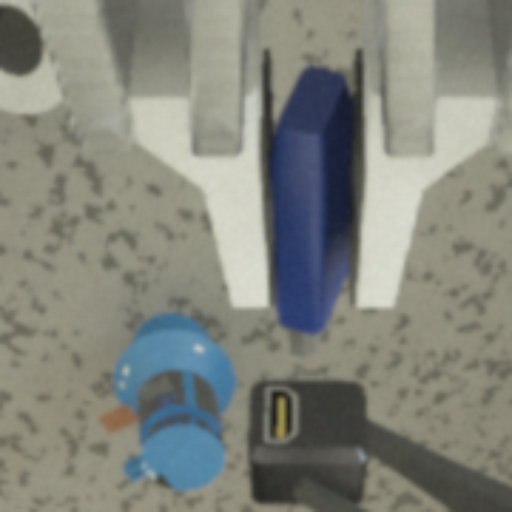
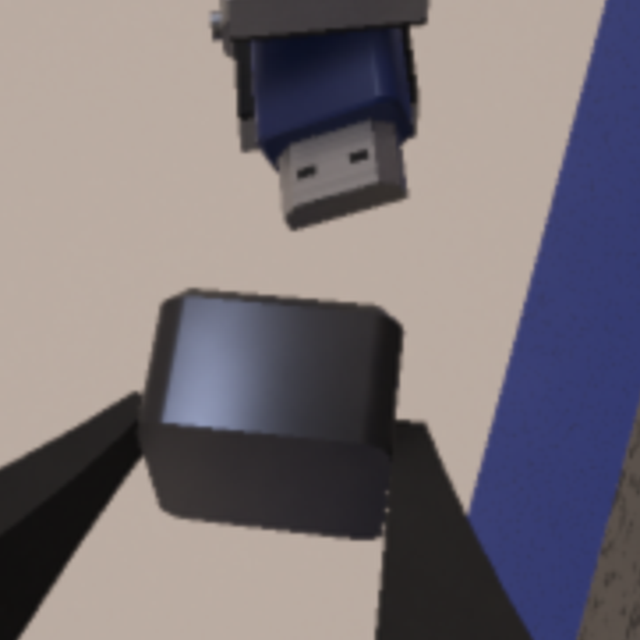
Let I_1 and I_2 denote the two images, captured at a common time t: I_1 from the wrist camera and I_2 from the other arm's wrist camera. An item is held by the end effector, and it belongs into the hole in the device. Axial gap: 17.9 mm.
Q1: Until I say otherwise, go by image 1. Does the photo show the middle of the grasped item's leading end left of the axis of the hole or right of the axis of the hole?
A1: Right

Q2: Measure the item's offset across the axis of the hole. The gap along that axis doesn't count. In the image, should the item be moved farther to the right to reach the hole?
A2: No

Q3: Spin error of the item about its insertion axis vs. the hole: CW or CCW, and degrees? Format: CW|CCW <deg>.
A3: CW 20

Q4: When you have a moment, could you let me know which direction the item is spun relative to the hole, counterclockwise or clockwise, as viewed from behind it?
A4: Clockwise

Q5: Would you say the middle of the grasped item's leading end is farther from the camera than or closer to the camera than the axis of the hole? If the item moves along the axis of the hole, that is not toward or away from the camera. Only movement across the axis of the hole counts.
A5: Farther

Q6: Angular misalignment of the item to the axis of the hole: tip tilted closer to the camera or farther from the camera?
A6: Farther
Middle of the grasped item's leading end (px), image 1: (312, 330)
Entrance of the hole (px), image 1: (281, 414)
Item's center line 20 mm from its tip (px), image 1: (312, 251)
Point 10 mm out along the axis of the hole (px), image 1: (280, 378)
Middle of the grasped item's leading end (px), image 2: (342, 206)
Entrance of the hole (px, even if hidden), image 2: (282, 371)
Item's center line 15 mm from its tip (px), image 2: (331, 100)
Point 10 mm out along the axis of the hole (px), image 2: (293, 293)
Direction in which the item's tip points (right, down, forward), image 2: [0.02, 0.88, -0.47]
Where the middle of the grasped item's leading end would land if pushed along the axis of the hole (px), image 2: (324, 347)
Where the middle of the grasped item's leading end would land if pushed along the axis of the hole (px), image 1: (311, 399)
